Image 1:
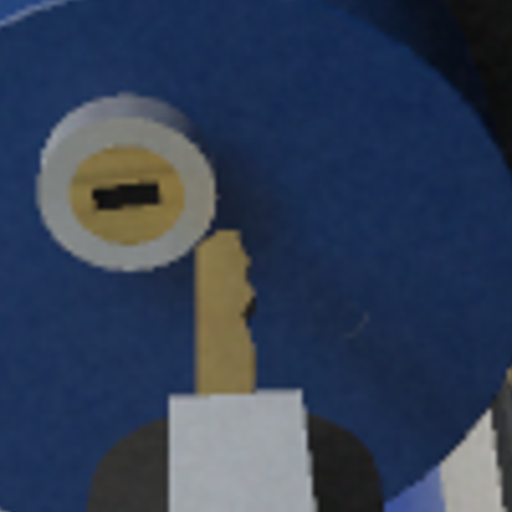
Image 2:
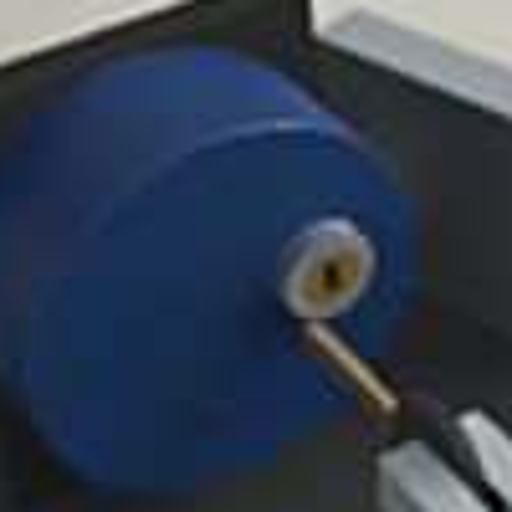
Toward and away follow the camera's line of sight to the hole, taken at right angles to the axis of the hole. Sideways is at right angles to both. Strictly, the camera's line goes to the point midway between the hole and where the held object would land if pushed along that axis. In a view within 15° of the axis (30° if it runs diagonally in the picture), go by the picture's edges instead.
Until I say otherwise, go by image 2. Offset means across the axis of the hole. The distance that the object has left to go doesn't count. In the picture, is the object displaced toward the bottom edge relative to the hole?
Yes
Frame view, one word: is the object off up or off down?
down
